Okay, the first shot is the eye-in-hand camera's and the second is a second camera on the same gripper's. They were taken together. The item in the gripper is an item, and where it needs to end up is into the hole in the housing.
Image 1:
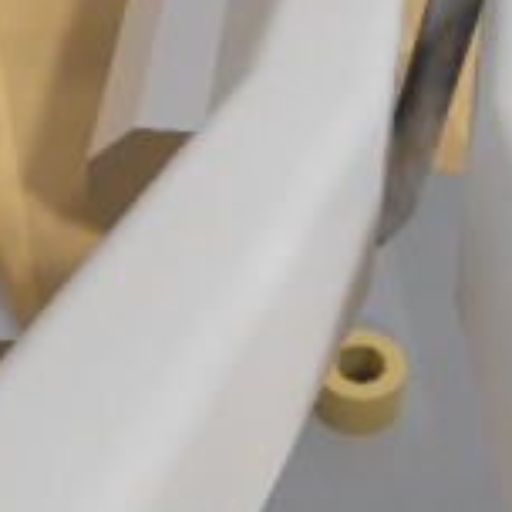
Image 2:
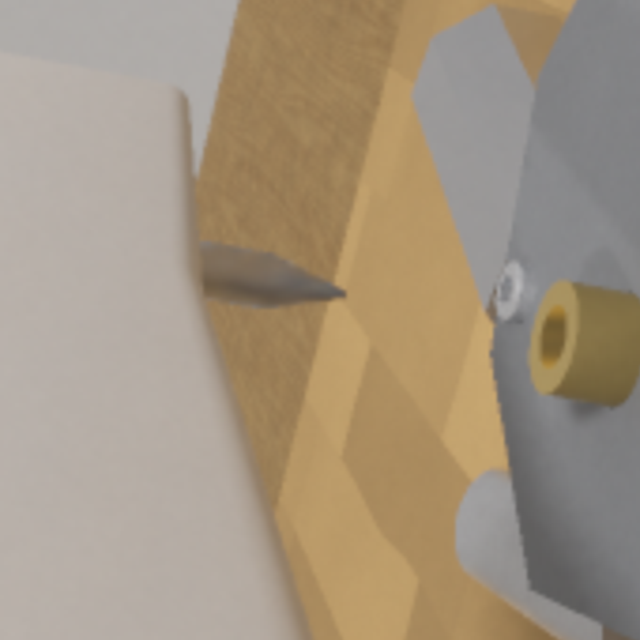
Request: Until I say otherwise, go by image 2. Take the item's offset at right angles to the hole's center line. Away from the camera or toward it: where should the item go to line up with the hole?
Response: Away from it

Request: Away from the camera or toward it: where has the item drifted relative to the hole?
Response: Toward it

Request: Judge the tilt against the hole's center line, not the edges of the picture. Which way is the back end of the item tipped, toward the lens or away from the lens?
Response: Toward the lens

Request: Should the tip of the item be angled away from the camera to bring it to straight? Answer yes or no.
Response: no

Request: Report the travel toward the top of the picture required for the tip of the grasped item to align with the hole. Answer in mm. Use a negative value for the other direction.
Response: 0
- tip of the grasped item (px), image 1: (380, 245)
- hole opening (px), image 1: (360, 363)
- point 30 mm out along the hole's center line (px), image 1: (385, 138)
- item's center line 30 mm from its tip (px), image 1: (444, 37)
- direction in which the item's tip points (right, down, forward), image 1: [-0.18, 0.67, 0.72]
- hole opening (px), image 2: (553, 336)
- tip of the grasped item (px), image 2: (345, 294)
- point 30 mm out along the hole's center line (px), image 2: (182, 265)
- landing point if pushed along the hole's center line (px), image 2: (557, 335)
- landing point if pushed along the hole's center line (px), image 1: (366, 369)
